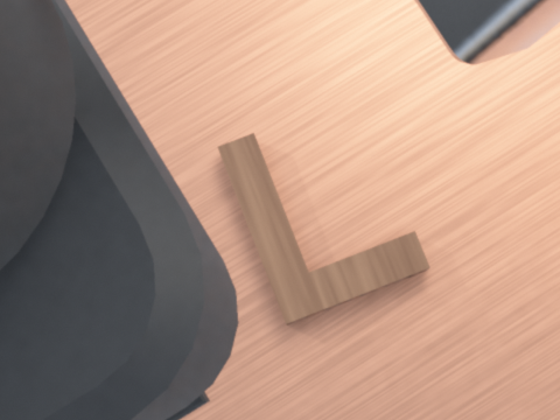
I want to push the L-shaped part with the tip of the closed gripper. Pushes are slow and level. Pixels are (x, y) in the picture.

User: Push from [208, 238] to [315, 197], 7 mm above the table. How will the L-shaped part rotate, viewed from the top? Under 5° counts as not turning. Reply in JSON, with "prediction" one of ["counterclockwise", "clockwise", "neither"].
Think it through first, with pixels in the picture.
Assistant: In the picture, it goes mostly right.
The center of mass is at [306, 245].
The push's line passes above the center of mass.
Pushing right, above the center of mass, turns it clockwise.
Answer: {"prediction": "clockwise"}
